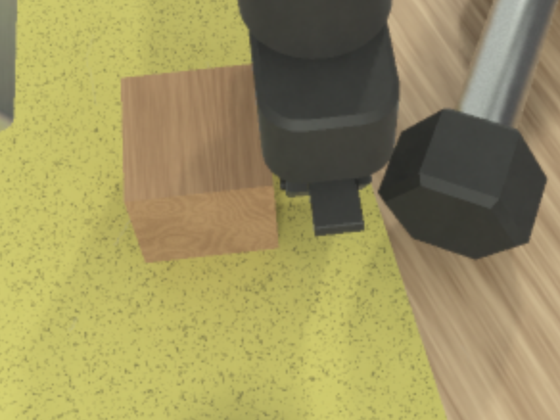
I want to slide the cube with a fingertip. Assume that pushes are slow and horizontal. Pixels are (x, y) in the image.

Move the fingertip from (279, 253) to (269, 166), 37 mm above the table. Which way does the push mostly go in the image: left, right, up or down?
up

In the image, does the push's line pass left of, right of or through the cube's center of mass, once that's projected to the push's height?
Right of it

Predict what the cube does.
It slides, and turns counterclockwise by about 30° (seen from above).
